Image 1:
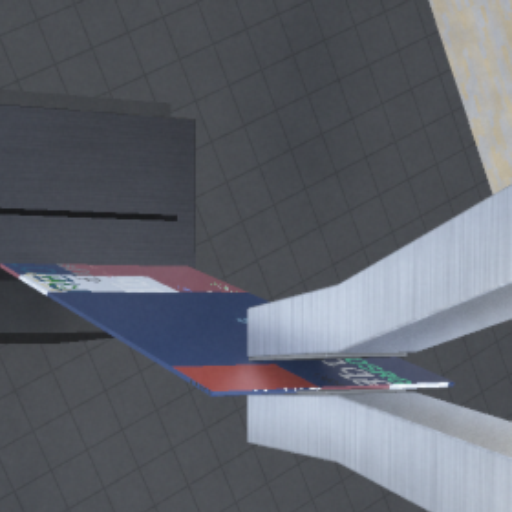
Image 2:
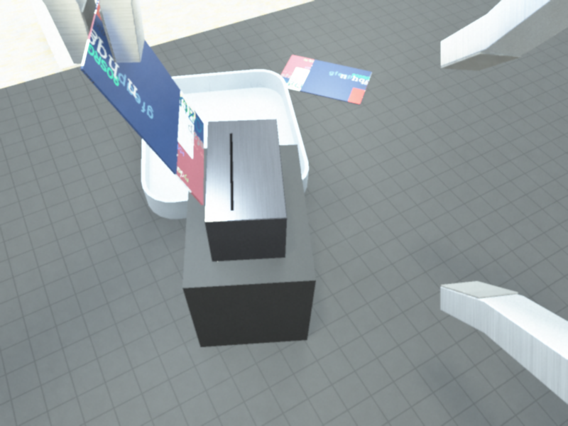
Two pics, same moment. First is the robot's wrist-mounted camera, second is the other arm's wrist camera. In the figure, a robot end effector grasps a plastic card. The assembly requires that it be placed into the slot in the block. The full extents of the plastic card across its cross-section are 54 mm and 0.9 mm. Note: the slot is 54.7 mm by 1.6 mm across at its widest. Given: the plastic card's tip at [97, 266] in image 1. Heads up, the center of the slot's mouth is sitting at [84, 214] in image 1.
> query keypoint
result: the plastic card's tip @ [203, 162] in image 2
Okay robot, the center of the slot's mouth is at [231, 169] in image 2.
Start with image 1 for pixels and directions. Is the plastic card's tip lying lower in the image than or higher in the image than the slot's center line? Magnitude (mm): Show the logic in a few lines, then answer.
Leading end at [97, 266], slot at [84, 214]
Gap along the axis ≈ 6.5 mm
Pushed straight in, it lands at [85, 269]
Its miss has a component of 52.9 px toward the bottom of the picture
Scale that way ≈ 3.95 px/mm
Offset = 52.9 / 3.95 = 13.4 mm
So: 13.4 mm lower

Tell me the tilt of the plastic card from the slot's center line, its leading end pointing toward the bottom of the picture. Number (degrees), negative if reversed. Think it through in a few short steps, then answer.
Leading end at [97, 266]
50 mm back along its center line: [217, 326]
If it were straight, that would be at [216, 236]
The difference has a component of 87.8 px toward the bottom of the picture
At about 4.92 px/mm, that's 87.8 / 4.92 = 17.8 mm
Its back end leans asin(17.8 / 50) = 21° that way, so its leading end points toward the top of the picture
So: -21

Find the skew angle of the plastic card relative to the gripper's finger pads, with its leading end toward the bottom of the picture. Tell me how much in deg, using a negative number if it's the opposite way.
-21

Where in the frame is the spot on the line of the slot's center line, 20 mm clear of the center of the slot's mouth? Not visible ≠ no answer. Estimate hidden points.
[123, 199]

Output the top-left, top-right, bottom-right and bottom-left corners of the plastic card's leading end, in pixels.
[5, 263], [183, 266], [182, 269], [4, 266]

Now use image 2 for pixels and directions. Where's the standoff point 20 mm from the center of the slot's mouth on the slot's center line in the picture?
[228, 141]

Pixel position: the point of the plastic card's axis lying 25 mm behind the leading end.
[178, 129]

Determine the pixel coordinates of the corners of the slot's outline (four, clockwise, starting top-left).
[229, 134], [232, 134], [233, 209], [230, 209]

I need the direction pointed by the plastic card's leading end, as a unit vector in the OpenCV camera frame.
[0.33, 0.51, 0.79]

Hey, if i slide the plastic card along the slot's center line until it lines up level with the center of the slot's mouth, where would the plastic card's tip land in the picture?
[204, 170]
